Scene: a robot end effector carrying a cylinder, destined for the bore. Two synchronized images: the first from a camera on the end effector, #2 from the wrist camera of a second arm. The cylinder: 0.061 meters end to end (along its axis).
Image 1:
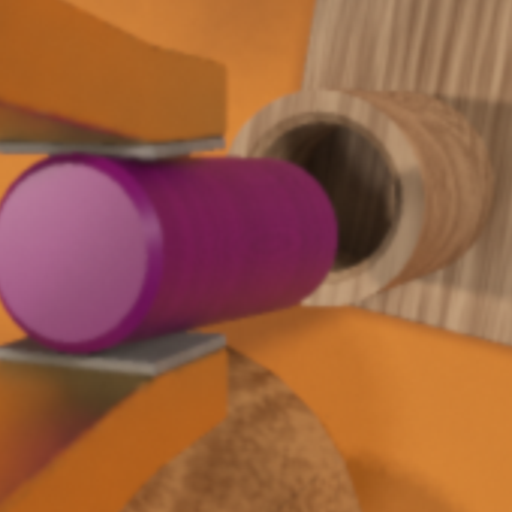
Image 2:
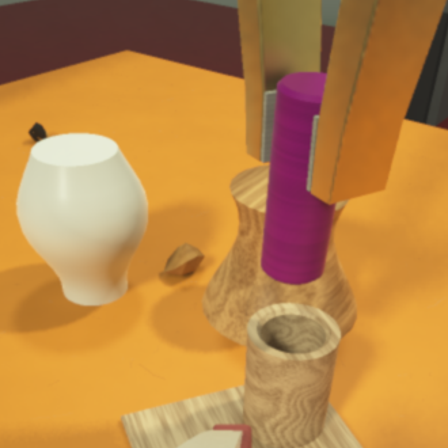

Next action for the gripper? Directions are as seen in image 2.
Tilt the cylinder's back end 2° farther from the camera, pivoting on its tip. Move the cylinder 3 mm right and 2 mm closer to the camera. Then push it straight in.
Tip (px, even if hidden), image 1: (268, 233)
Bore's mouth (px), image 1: (318, 197)
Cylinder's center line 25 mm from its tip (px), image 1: (199, 240)
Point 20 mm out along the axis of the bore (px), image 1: (273, 205)
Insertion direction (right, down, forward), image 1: [0.46, 0.02, 0.89]
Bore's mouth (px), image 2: (293, 330)
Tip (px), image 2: (291, 268)
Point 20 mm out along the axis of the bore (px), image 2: (299, 284)
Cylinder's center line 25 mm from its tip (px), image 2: (300, 202)
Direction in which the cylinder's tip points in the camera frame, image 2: [-0.06, 0.72, 0.69]
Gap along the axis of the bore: 25 mm
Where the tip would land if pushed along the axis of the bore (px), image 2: (286, 325)
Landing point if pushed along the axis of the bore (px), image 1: (323, 221)
